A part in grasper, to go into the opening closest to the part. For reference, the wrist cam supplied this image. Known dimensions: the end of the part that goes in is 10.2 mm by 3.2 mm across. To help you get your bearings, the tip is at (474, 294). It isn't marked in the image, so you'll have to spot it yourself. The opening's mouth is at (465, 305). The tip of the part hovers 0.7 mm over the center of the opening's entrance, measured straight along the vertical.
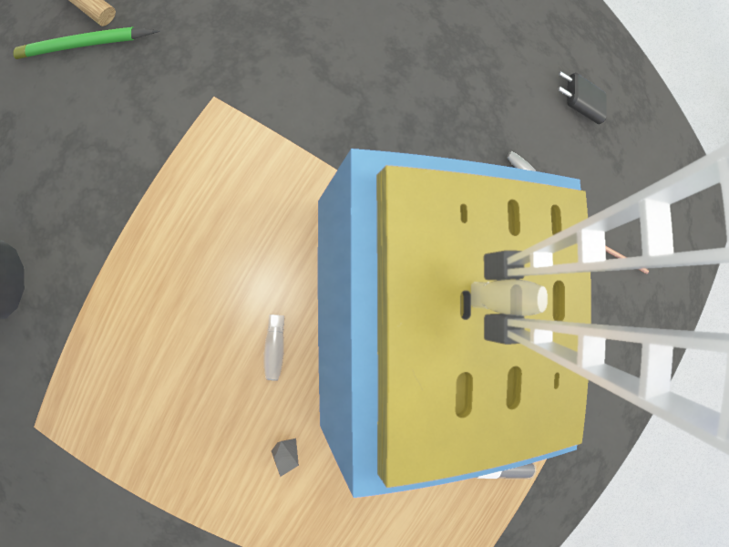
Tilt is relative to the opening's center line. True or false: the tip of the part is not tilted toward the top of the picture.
False
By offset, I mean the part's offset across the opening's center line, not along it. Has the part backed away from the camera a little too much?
Yes
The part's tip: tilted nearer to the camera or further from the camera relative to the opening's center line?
nearer
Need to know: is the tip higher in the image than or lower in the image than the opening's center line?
higher
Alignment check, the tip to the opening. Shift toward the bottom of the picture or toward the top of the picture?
down
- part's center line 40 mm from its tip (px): (538, 299)
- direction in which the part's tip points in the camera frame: [-0.28, 0.01, 0.96]
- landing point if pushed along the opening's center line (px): (473, 294)
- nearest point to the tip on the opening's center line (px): (466, 305)
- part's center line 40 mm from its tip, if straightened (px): (535, 295)
